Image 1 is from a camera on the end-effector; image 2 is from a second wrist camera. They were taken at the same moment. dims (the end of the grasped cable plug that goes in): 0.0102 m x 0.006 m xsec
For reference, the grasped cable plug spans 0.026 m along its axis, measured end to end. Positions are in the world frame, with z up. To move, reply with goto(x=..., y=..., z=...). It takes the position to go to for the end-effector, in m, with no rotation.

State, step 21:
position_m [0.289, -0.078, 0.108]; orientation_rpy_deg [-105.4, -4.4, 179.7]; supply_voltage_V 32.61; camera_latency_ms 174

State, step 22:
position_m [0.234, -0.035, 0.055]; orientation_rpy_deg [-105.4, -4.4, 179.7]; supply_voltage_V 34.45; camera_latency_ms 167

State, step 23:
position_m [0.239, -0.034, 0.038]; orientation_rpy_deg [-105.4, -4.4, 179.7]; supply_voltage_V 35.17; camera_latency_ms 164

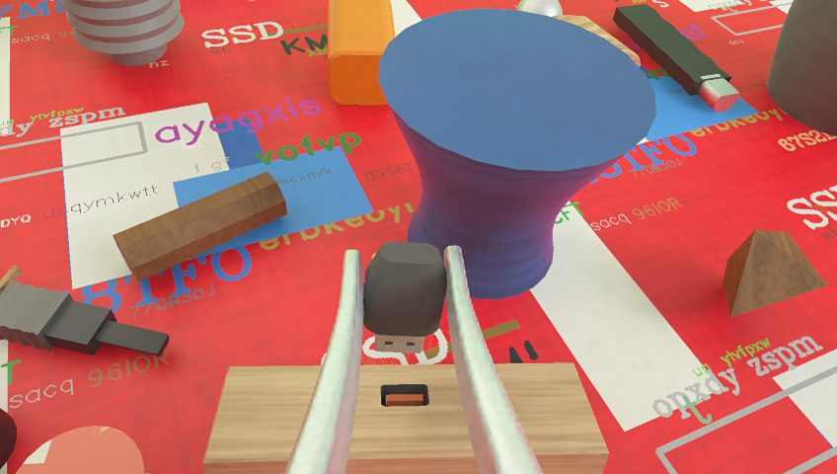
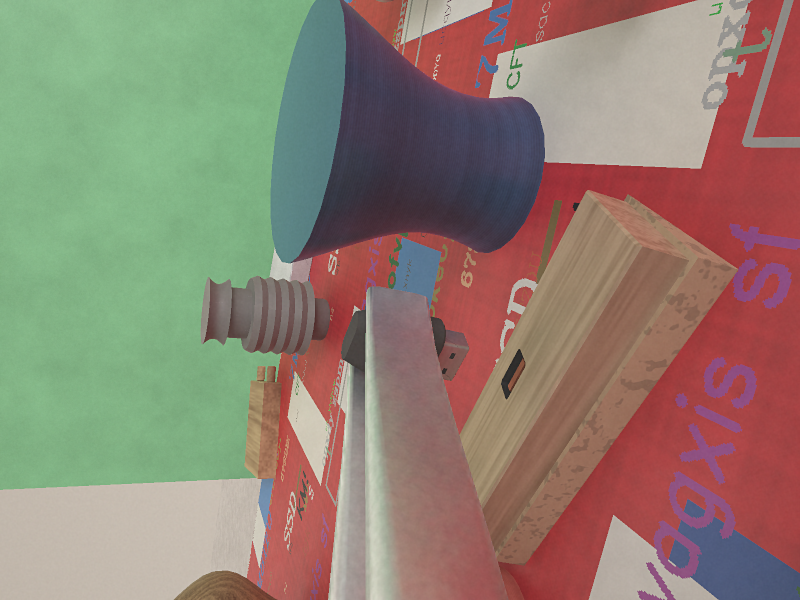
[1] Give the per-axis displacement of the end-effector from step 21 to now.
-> [-0.050, 0.044, -0.070]
